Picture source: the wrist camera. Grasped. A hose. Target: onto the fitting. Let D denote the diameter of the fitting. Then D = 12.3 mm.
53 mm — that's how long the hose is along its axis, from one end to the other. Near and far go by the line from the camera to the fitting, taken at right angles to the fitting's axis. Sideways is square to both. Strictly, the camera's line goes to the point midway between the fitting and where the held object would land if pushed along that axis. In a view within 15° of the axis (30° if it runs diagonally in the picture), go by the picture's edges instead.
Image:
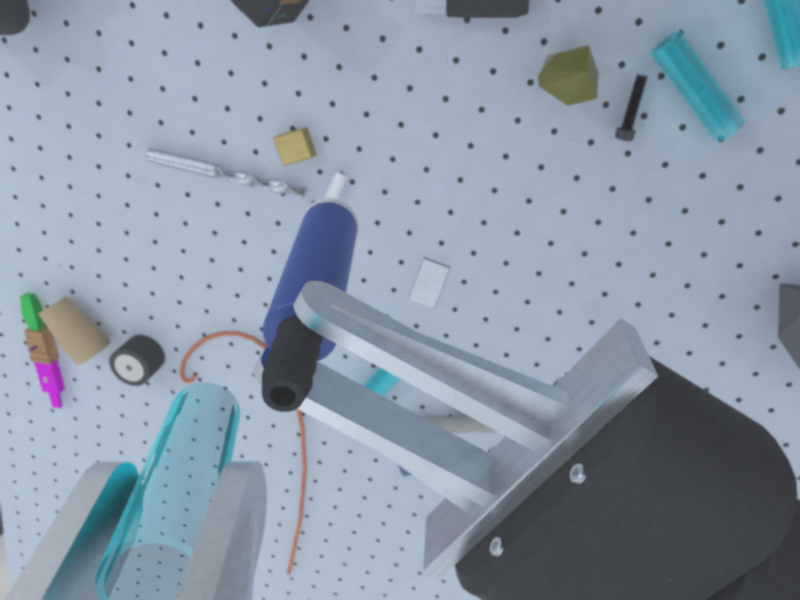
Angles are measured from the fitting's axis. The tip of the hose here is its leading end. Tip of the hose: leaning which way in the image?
Left
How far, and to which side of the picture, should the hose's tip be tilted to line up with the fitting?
3.9° to the right
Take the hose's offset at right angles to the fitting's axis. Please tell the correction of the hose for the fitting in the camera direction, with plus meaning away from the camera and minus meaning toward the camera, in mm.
-6.7 mm
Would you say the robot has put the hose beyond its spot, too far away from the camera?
Yes
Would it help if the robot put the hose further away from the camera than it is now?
No
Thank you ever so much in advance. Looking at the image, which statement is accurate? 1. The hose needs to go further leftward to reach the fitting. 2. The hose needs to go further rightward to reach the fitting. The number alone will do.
2
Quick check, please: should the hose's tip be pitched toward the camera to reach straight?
Yes
